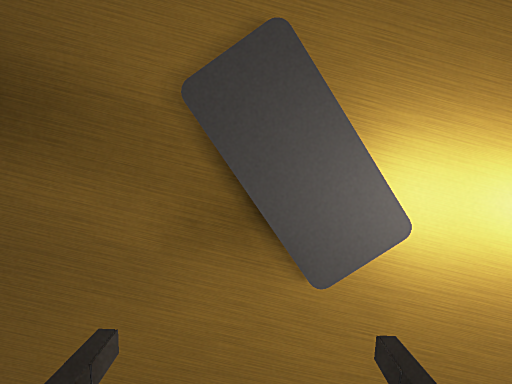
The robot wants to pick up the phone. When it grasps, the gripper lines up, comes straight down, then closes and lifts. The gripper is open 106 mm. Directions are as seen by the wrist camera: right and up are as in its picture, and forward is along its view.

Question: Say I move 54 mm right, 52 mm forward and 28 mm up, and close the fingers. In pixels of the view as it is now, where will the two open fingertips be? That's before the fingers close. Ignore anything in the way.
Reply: (251, 248) and (427, 253)

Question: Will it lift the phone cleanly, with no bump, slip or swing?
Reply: No.

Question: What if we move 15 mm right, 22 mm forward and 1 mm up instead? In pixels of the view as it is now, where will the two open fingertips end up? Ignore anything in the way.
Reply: (171, 315) and (386, 321)

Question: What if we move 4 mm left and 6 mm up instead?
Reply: (108, 326) and (365, 332)

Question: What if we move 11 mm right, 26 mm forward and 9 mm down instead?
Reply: (165, 333) and (375, 338)

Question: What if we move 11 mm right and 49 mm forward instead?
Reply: (178, 296) and (358, 300)
